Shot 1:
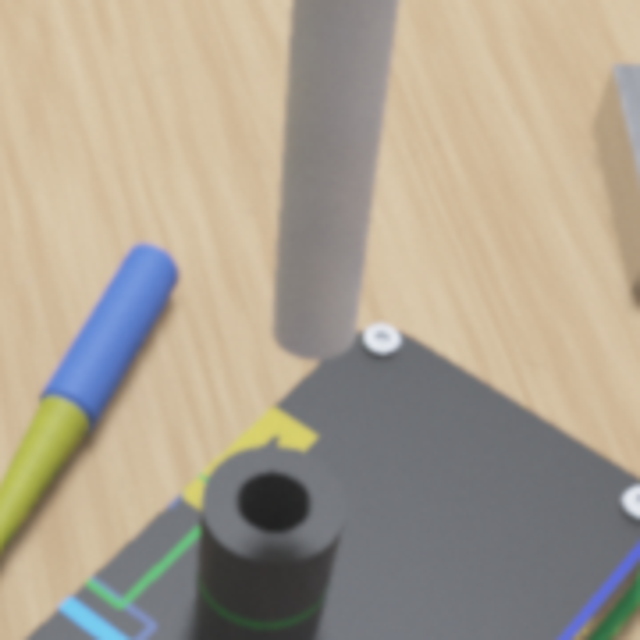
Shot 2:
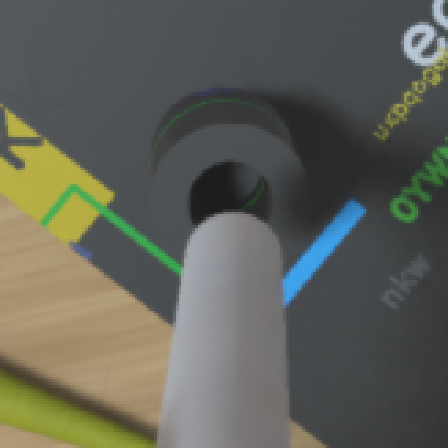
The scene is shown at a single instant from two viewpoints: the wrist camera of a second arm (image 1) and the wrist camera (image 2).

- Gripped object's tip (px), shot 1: (313, 329)
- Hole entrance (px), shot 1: (273, 502)
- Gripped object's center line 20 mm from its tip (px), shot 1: (328, 179)
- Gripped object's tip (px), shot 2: (233, 259)
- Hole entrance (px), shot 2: (230, 203)
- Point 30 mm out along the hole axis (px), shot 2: (243, 272)
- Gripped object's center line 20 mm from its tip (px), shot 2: (229, 328)
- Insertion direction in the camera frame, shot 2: [0.00, -0.15, 0.99]
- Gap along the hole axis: 31.2 mm
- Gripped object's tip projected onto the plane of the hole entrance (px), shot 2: (221, 188)
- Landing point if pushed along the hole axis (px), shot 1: (286, 496)
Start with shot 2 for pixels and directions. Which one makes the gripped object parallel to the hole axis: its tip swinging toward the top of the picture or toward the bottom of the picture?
Down
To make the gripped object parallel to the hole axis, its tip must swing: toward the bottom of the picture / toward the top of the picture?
Down
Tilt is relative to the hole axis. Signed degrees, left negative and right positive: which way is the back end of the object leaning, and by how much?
-4°
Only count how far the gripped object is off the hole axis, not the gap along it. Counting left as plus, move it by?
-1.1 mm
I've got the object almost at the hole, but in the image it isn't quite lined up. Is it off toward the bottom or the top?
top
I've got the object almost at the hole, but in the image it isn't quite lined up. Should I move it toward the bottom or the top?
bottom
